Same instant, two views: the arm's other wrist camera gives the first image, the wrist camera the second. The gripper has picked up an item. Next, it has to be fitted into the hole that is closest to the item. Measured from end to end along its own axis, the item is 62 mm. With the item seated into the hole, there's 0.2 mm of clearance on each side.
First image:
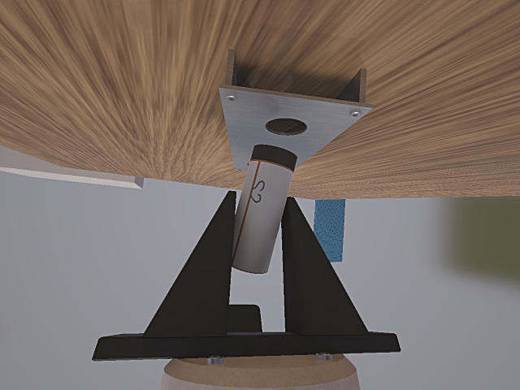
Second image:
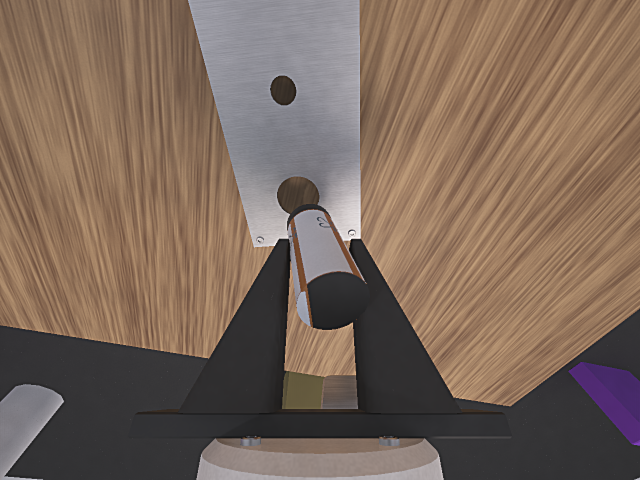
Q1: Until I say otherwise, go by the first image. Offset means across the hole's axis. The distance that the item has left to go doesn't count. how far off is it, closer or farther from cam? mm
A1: closer, 10 mm
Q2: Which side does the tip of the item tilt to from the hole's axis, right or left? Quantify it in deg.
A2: 10° right
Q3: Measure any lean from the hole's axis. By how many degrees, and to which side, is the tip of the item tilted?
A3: 10° to the right
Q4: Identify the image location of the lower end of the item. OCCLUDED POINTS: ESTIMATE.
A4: [275, 153]
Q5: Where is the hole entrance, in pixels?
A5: [286, 127]
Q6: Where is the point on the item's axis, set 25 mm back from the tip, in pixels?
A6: [263, 197]
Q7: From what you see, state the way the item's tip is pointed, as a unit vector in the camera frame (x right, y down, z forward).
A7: [0.26, -0.96, 0.04]
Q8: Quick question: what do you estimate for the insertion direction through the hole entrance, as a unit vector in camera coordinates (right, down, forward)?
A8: [0.09, -0.99, 0.08]
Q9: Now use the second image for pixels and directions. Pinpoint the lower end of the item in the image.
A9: [309, 225]
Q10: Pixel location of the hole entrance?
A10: [298, 197]
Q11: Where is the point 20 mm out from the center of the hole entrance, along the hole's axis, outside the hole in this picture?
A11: [295, 211]
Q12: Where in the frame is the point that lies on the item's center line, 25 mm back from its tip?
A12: [316, 247]
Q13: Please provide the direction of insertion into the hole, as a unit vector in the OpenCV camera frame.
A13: [0.00, -0.52, 0.85]
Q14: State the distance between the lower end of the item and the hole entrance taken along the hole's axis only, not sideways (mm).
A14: 19
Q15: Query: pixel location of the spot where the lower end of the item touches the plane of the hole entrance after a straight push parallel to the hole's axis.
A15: [310, 210]
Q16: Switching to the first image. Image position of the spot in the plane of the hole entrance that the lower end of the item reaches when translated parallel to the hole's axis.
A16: [278, 119]
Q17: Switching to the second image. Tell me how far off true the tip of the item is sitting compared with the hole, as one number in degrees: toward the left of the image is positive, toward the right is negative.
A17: 9°
